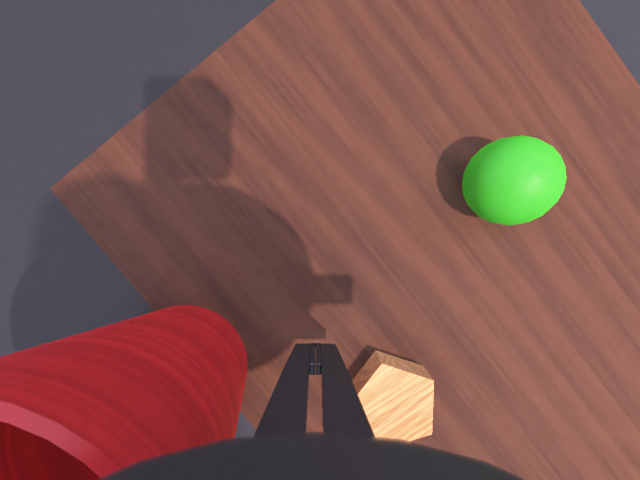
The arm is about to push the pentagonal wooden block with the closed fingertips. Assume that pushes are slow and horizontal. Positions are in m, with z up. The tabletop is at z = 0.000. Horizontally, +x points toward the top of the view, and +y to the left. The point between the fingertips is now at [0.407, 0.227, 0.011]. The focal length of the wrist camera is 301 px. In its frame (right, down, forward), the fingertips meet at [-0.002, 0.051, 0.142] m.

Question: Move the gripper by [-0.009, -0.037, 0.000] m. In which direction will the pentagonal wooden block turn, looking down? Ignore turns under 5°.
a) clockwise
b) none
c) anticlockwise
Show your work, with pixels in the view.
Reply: The push goes from [315, 347] to [393, 365].
In the view, it goes mostly right.
The center of mass is at [391, 398]. Projected to the push's height, it's at [393, 402].
The push's line passes above the center of mass.
Pushing right, above the center of mass, turns it clockwise.
Answer: a
